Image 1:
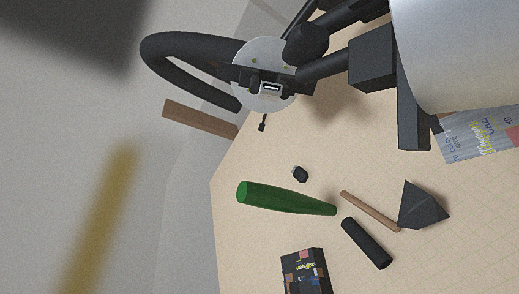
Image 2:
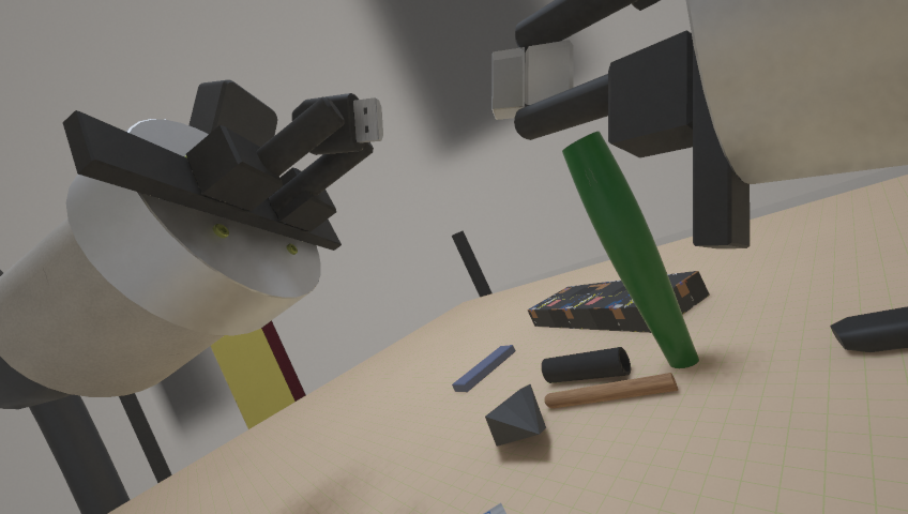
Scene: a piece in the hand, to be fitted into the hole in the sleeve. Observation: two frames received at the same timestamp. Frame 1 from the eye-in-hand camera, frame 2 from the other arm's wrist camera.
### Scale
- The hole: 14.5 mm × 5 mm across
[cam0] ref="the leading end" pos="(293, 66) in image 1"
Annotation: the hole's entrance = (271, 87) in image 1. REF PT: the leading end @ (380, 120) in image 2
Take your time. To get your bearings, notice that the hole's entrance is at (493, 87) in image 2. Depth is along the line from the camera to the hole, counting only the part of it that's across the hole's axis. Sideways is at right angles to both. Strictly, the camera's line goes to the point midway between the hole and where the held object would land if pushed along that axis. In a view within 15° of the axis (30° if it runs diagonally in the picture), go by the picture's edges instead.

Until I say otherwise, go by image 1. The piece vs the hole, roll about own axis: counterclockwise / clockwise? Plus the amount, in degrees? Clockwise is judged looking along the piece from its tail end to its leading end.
11° clockwise
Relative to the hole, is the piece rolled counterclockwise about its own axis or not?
No
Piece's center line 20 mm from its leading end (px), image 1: (304, 48)
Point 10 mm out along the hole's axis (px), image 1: (274, 82)
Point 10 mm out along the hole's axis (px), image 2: (463, 91)
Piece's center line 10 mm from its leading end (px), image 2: (354, 123)
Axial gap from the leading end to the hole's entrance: 40.1 mm
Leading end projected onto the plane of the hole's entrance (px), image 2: (493, 107)
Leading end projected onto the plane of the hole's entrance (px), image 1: (279, 88)
